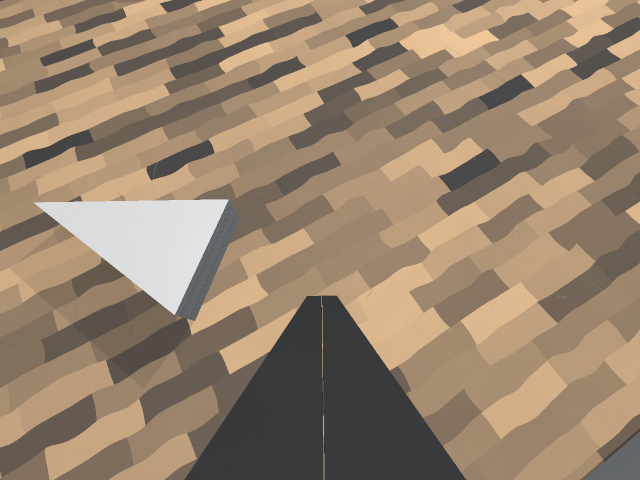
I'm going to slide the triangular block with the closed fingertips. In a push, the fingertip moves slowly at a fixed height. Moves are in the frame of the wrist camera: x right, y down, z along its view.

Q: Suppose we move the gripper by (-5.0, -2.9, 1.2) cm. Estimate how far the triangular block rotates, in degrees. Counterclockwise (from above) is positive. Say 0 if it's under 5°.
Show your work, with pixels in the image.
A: The push goes from (322, 305) to (202, 229).
In the image, it goes mostly left.
The center of mass is at (156, 243). Projected to the push's height, it's at (150, 239).
The push's line passes above the center of mass.
Pushing left, above the center of mass, turns it counterclockwise.
Answer: 7

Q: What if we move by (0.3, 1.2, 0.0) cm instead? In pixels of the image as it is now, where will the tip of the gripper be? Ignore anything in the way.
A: (329, 336)

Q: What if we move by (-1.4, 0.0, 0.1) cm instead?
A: (285, 305)

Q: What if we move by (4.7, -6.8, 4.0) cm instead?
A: (412, 155)

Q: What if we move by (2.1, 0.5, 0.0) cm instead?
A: (376, 317)
